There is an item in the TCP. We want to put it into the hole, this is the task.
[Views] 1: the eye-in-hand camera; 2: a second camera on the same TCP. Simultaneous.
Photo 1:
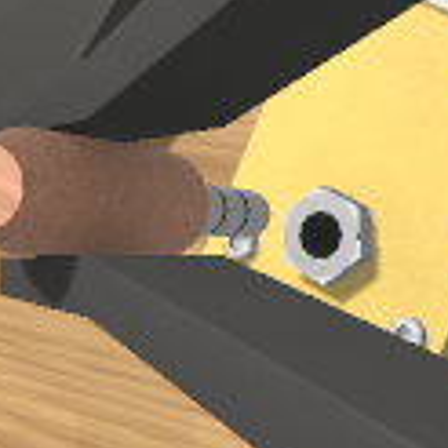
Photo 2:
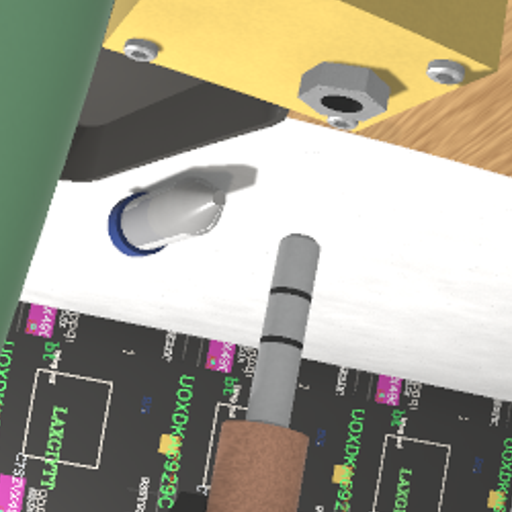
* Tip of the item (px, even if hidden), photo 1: [250, 214]
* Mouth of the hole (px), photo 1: [320, 235]
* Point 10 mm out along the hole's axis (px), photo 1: [288, 233]
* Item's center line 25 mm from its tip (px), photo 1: [175, 206]
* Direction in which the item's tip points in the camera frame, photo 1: [0.55, 0.00, 0.83]
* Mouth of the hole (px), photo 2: [341, 104]
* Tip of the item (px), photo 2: [301, 239]
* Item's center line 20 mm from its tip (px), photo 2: [277, 364]
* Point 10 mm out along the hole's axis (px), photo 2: [330, 161]
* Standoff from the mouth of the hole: 23.7 mm
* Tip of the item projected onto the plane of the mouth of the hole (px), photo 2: [329, 98]
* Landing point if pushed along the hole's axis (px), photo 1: [330, 220]
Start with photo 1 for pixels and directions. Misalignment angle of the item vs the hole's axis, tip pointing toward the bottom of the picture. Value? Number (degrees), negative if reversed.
1
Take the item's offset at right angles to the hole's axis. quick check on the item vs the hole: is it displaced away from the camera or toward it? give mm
toward the camera, 1.4 mm
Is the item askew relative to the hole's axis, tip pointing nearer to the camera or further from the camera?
Further
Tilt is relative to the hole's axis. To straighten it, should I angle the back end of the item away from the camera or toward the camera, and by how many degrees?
Away from the camera, 8 degrees
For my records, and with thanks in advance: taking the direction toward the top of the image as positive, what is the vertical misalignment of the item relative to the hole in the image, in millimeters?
+2.2 mm
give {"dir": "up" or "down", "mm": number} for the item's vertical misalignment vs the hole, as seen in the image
{"dir": "up", "mm": 2.2}
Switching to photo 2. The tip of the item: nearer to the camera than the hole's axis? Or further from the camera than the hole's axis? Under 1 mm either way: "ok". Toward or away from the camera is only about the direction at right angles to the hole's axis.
Nearer
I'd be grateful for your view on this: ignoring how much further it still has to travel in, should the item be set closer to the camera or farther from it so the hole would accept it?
farther
